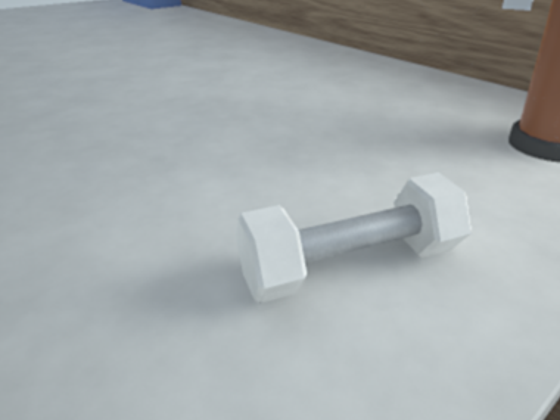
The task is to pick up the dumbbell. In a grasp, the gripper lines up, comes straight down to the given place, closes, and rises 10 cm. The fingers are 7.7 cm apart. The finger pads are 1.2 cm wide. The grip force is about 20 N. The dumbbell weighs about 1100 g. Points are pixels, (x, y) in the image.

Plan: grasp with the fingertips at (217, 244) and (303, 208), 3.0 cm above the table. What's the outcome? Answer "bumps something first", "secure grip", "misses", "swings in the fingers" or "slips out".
slips out
